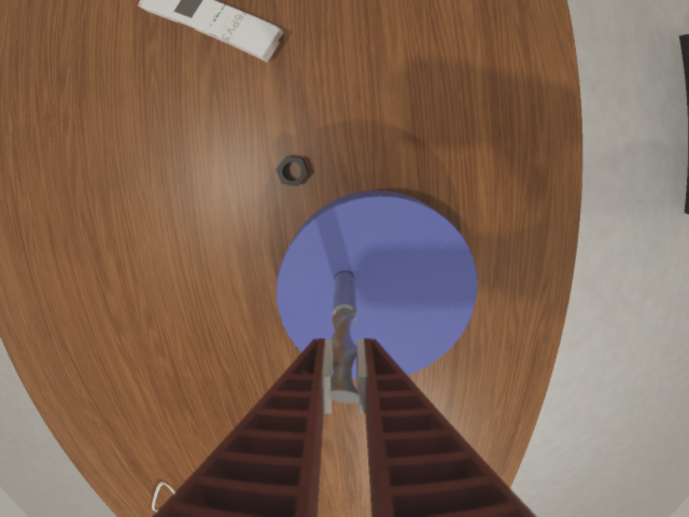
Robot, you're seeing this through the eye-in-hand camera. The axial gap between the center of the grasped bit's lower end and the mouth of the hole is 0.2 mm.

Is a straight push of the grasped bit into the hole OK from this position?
Yes. It's lined up and straight, so slide it straight in.

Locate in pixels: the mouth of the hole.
(344, 280)

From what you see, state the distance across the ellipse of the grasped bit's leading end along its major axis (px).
16 px

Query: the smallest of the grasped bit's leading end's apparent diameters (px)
15 px

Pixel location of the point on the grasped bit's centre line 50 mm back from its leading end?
(344, 324)

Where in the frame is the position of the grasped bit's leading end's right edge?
(352, 280)

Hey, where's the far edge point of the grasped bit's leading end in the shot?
(344, 287)

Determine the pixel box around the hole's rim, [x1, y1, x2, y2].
[334, 270, 354, 289]

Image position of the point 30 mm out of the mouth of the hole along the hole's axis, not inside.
(344, 303)

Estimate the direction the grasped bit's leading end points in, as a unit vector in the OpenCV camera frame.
[0.00, -0.31, 0.95]

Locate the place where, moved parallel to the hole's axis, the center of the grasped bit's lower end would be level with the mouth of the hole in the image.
(344, 280)

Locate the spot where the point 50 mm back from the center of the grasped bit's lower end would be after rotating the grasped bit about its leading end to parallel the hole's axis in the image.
(344, 324)

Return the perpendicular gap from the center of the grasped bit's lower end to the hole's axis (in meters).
0.0001 m
